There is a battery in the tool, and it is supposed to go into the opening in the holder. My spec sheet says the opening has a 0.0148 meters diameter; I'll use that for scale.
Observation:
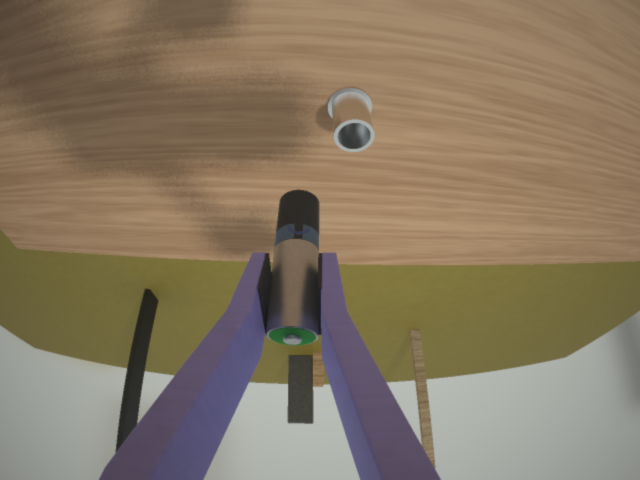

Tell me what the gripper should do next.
Move the battery 22.9 mm right and 2.0 mm away from the camera. Then push it straight in.
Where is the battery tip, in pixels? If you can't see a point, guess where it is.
(299, 203)
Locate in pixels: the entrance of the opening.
(354, 136)
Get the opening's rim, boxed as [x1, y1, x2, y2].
[337, 122, 370, 149]
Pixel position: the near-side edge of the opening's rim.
(354, 122)
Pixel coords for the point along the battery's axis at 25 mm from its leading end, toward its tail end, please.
(295, 261)
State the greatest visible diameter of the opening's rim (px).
33
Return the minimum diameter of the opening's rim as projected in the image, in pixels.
26
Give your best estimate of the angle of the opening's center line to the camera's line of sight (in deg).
37
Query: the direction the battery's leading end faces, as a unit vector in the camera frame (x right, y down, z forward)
[-0.01, -0.78, 0.63]
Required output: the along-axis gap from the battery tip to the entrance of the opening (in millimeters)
41.0
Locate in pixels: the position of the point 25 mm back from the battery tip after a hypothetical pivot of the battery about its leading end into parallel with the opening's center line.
(297, 263)
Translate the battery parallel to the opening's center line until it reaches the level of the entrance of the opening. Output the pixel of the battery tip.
(302, 135)
